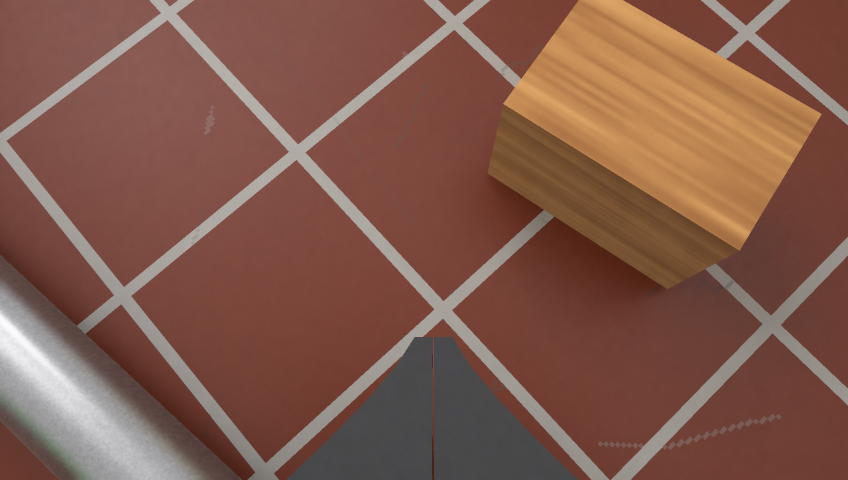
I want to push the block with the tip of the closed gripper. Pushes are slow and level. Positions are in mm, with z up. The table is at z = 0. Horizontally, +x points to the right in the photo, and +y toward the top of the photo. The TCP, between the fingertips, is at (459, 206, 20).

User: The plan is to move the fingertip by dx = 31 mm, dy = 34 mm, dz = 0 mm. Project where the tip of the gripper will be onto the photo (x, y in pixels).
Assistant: (615, 167)

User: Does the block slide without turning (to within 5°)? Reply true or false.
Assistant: true

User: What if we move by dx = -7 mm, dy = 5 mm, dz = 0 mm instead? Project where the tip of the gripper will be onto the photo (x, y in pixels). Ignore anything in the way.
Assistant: (390, 339)

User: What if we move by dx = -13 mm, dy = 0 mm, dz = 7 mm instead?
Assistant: (345, 369)

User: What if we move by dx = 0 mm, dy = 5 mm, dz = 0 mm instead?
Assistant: (433, 340)

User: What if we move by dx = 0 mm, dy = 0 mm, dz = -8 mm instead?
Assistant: (433, 375)
